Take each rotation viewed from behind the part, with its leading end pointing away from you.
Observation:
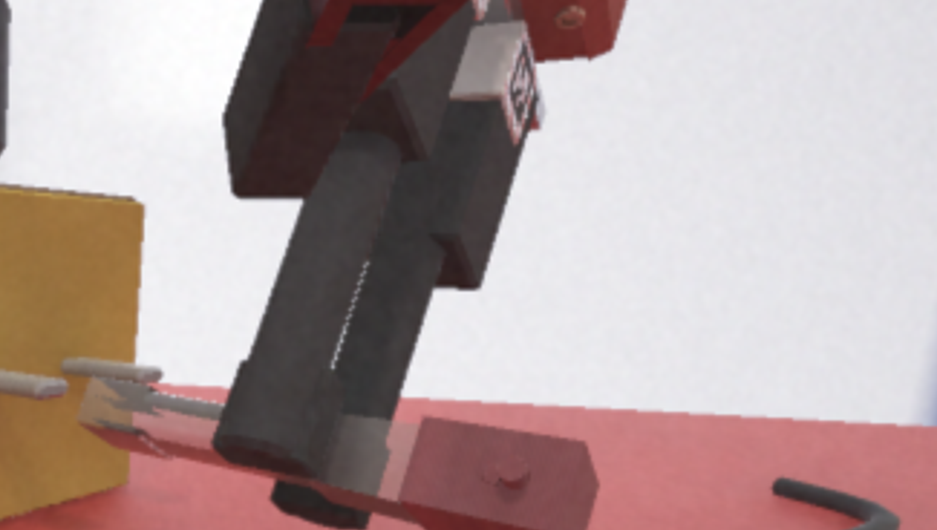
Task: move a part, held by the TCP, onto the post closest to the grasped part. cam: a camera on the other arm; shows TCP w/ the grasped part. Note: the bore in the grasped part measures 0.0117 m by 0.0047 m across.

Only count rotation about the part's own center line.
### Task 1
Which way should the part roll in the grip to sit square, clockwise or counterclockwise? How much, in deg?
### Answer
clockwise, 3.0°

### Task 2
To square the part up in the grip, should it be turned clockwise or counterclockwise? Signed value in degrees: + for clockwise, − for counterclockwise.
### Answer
3.0
